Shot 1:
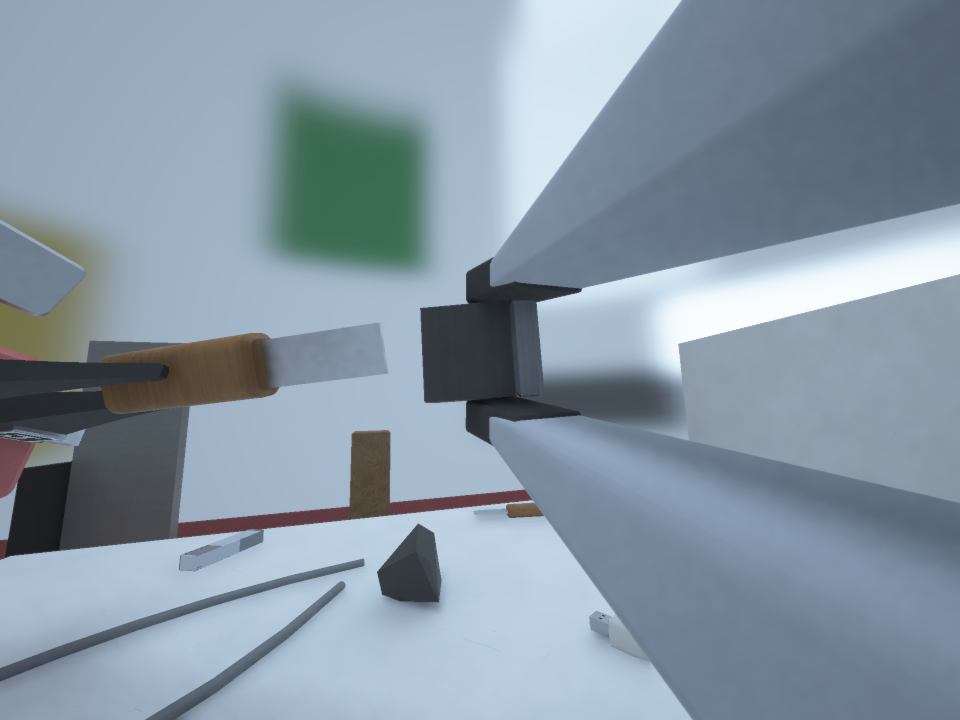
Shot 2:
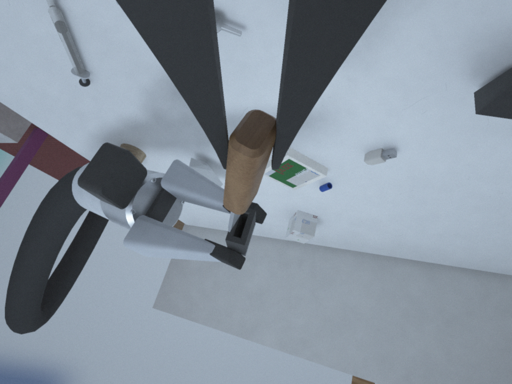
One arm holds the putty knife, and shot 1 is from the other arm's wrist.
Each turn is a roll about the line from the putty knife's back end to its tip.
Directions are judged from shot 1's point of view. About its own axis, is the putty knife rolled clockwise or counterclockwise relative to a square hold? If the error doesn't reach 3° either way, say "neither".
counterclockwise
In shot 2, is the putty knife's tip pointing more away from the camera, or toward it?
away
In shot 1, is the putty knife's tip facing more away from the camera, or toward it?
toward
